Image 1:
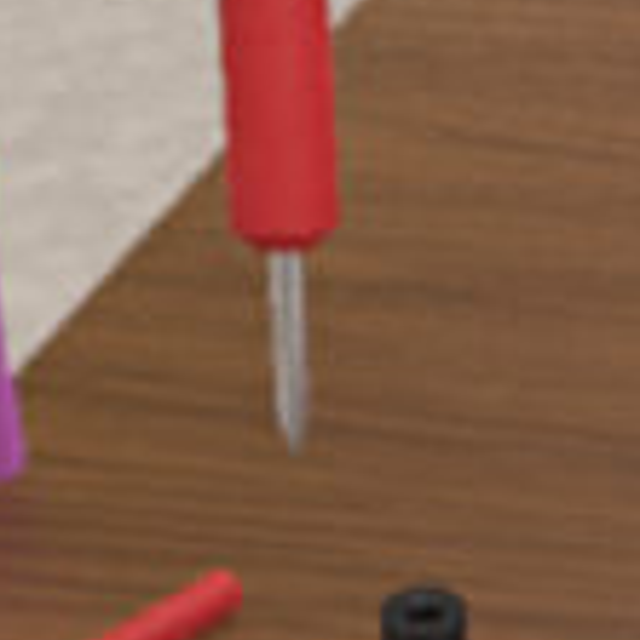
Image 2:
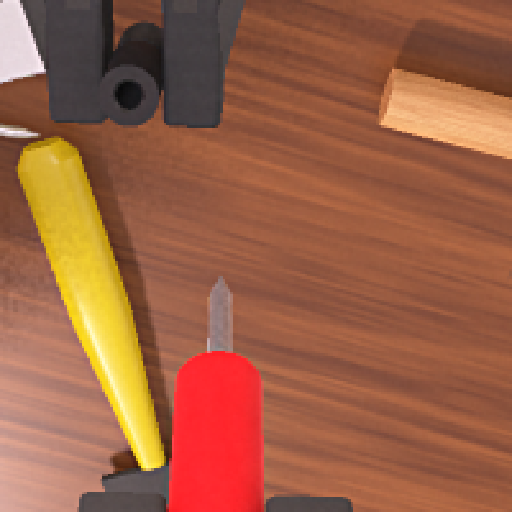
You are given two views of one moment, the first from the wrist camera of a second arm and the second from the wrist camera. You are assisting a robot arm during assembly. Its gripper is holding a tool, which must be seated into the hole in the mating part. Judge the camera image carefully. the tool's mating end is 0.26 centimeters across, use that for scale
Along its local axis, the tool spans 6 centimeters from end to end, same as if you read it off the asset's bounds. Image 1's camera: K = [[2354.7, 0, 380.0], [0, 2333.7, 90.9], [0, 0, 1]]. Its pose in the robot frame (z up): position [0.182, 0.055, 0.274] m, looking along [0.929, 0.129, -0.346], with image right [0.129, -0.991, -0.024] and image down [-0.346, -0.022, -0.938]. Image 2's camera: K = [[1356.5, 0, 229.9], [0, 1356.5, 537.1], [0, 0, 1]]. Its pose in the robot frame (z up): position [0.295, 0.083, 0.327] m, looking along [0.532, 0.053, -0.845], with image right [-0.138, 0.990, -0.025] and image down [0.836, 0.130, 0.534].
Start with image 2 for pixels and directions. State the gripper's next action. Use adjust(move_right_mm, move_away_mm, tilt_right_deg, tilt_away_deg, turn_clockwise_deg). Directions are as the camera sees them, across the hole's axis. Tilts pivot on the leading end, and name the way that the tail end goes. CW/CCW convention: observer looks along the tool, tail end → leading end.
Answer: adjust(-13.9, -17.4, -4, -14, 0)
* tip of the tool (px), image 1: (295, 454)
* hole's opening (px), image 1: (423, 609)
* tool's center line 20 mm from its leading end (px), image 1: (284, 220)
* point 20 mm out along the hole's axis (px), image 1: (418, 378)
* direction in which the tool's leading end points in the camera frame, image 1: [0.04, 0.99, 0.12]
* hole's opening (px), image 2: (128, 96)
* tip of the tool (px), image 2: (221, 277)
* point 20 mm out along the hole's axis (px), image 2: (111, 146)
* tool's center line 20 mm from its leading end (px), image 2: (218, 388)
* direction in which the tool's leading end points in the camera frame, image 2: [0.01, -0.72, 0.70]
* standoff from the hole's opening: 2.4 mm
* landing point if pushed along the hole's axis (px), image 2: (221, 270)
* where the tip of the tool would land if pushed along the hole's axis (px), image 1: (296, 479)
